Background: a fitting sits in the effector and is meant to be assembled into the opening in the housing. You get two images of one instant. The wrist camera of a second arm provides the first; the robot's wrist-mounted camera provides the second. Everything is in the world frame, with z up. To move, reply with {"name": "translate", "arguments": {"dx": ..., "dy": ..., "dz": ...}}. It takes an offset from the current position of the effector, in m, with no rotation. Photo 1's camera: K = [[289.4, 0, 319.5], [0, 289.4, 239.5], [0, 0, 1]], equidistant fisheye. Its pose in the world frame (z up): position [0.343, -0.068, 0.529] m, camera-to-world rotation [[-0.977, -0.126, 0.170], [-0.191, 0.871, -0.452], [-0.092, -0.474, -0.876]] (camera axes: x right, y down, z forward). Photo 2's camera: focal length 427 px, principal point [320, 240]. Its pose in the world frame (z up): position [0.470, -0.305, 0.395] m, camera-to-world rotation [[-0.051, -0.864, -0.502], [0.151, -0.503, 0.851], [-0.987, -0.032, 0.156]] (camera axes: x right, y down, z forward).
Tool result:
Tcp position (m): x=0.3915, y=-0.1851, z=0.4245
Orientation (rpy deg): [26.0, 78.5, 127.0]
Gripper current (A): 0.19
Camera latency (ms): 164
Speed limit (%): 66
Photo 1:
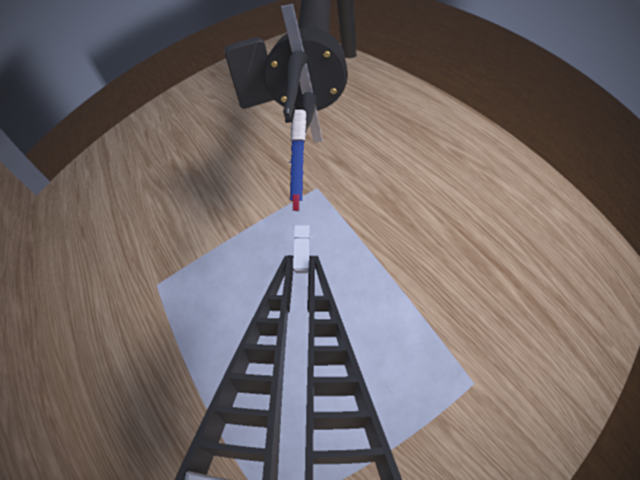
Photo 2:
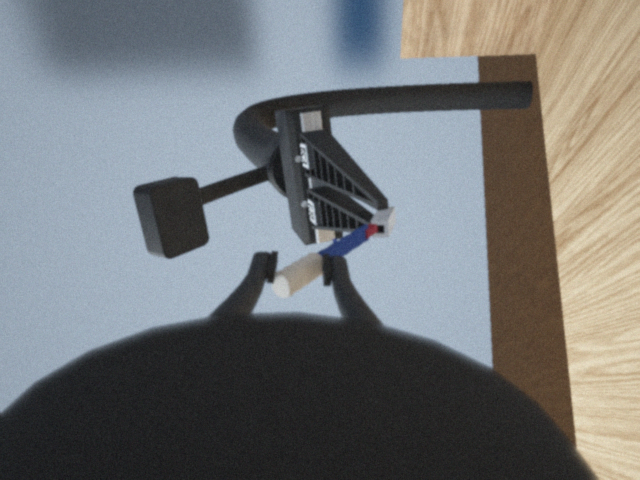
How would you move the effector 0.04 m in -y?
{"name": "translate", "arguments": {"dx": 0.0000, "dy": -0.0400, "dz": 0.0000}}
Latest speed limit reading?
66%
